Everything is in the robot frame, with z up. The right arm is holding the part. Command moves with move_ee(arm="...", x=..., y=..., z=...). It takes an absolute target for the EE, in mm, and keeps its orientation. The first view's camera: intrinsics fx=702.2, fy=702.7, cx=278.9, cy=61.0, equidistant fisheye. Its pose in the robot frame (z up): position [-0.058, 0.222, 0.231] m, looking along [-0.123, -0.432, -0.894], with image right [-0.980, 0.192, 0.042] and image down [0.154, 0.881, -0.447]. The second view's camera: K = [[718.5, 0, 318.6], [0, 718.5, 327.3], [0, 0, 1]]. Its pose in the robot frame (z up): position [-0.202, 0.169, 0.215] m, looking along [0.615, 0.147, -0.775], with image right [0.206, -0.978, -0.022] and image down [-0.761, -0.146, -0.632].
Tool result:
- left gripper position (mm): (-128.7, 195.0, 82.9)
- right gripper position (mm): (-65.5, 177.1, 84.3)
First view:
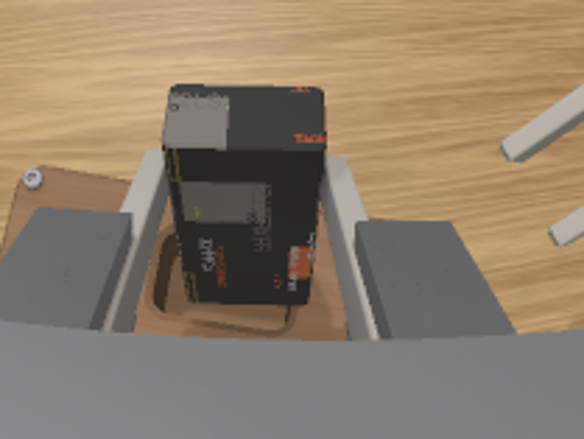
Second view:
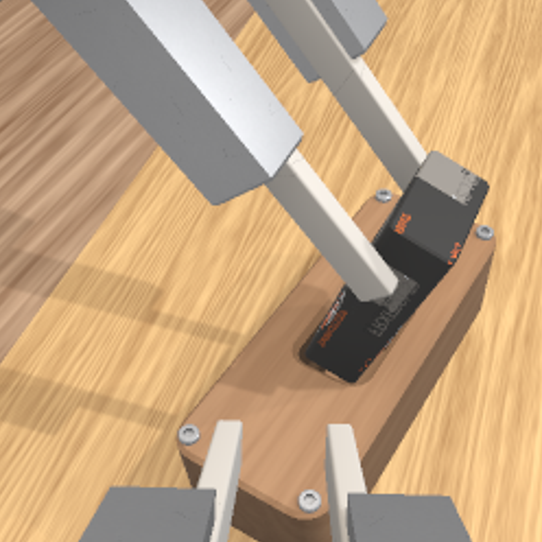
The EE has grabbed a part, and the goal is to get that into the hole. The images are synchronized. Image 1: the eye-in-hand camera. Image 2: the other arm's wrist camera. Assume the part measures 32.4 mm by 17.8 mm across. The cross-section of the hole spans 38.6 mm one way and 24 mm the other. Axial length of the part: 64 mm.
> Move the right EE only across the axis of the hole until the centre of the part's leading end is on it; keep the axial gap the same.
move_ee(arm="right", x=-58.9, y=175.9, z=84.3)
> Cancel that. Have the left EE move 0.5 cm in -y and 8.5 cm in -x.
move_ee(arm="left", x=-213.7, y=190.0, z=82.9)
